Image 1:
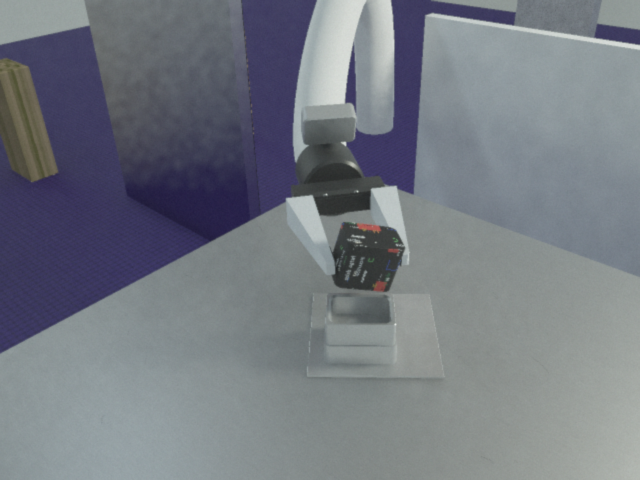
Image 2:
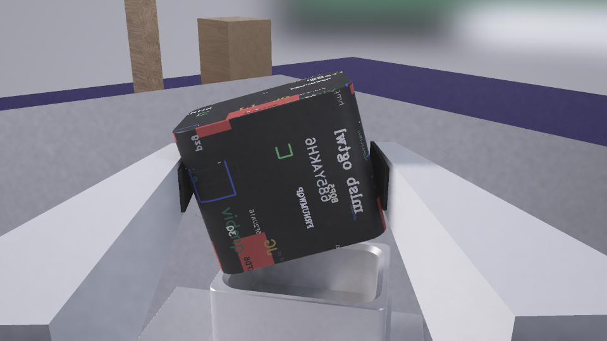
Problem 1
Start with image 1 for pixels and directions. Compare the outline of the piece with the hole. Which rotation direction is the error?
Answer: Counterclockwise
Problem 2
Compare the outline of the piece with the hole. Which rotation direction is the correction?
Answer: Clockwise
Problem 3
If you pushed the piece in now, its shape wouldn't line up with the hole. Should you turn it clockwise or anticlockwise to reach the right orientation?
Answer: Turn it clockwise.
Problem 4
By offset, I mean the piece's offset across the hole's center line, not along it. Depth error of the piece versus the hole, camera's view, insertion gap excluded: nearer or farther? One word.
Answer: farther
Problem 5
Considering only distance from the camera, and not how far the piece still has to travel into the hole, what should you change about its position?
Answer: Move it closer to the camera
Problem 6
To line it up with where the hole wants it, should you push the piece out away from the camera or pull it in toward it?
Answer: Pull in
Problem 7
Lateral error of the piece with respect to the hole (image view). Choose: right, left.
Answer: Left
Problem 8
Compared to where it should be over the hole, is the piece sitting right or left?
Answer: left
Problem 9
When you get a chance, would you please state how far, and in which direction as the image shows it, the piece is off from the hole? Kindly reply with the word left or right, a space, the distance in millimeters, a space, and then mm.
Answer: left 1.8 mm
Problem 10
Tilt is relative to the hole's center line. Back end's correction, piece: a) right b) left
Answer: b
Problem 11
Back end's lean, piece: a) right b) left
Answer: a
